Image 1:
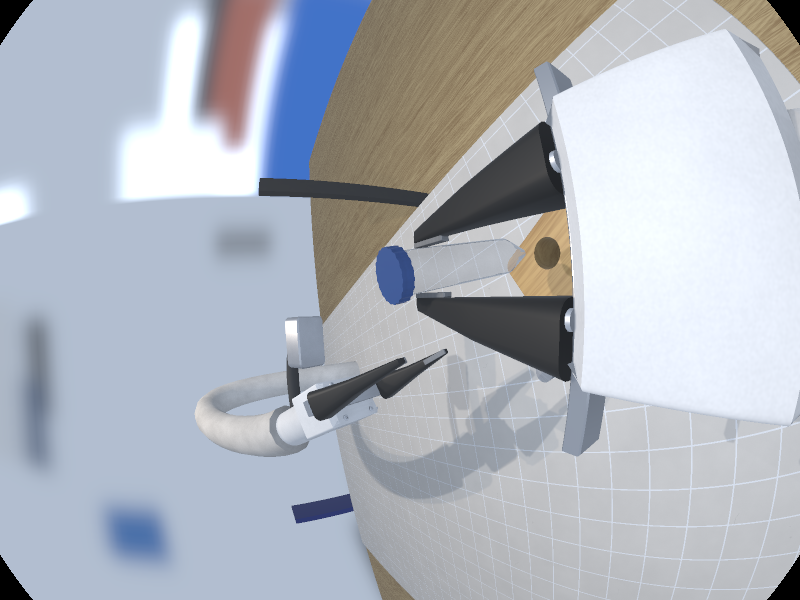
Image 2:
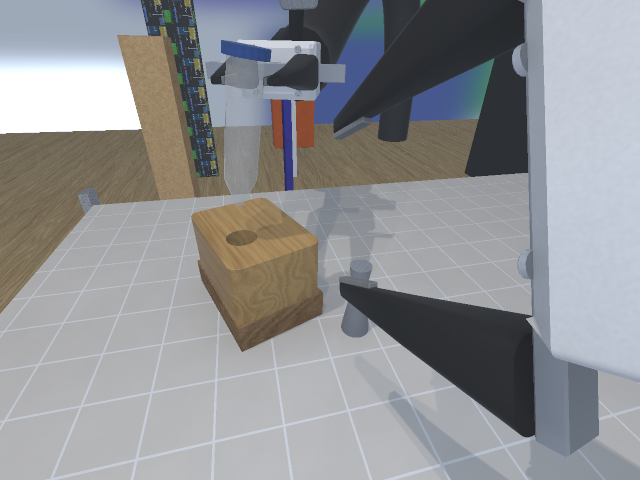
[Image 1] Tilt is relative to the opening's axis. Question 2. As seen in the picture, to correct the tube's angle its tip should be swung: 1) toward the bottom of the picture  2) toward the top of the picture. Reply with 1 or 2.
1
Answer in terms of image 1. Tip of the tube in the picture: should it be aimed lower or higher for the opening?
lower
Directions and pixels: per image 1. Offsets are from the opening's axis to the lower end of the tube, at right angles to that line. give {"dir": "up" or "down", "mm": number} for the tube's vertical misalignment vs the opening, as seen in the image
{"dir": "down", "mm": 1.8}
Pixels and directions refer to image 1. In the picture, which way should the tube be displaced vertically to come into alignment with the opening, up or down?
Up
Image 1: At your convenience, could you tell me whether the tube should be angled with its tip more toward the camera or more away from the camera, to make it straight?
Toward
